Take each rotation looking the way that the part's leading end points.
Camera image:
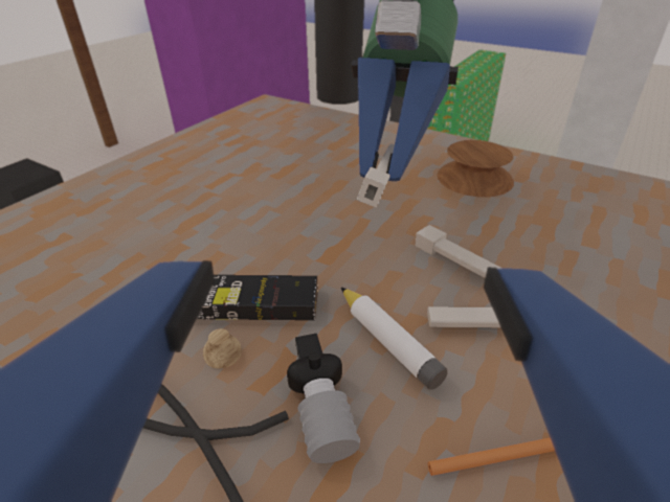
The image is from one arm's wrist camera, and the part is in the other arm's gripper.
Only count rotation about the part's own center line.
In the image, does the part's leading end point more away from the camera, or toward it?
Toward
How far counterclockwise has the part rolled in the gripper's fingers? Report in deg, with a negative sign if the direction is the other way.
17
